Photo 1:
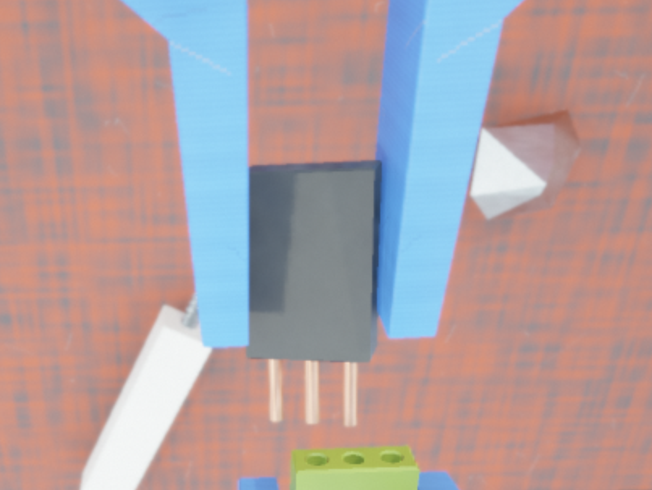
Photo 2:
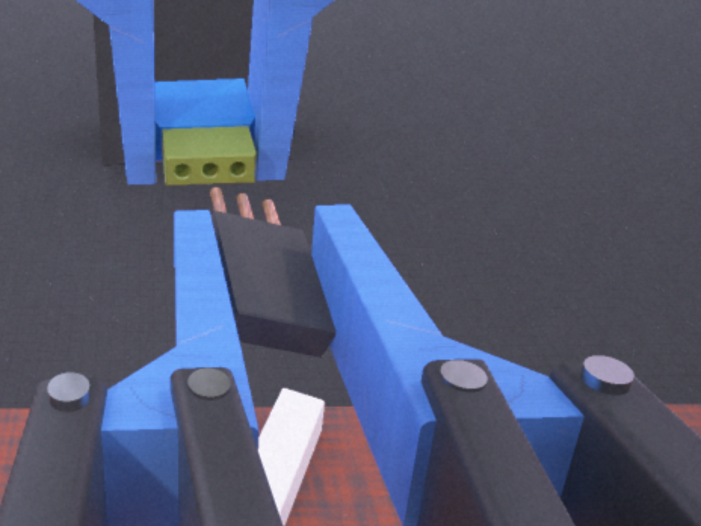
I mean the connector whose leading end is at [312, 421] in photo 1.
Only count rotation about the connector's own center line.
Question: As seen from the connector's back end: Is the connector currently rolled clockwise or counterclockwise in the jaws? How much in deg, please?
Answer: clockwise, 20°
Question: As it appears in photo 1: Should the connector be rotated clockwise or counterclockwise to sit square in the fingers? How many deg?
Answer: counterclockwise, 20°
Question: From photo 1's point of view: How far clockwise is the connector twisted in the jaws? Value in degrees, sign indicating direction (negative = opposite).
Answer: 20
